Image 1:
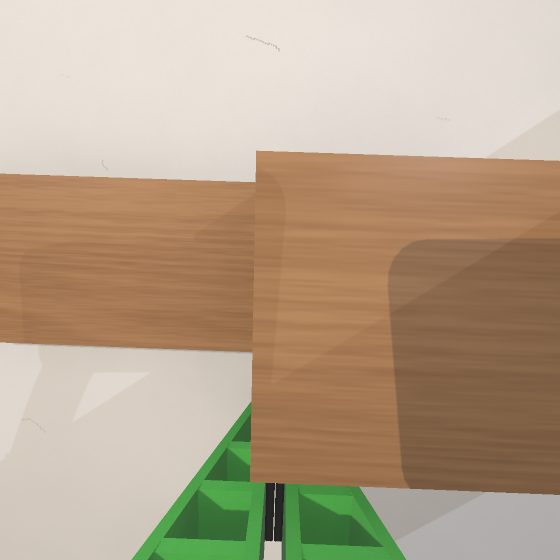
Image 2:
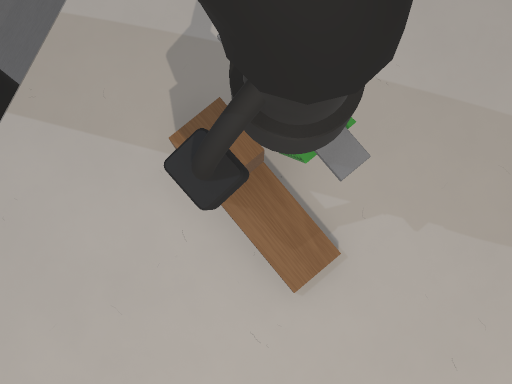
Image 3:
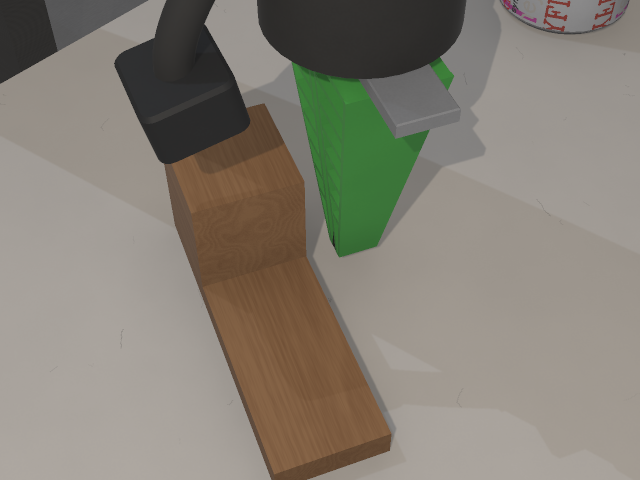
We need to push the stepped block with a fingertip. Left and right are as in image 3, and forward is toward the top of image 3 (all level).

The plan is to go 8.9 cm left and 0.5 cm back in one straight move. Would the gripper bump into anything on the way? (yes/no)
yes
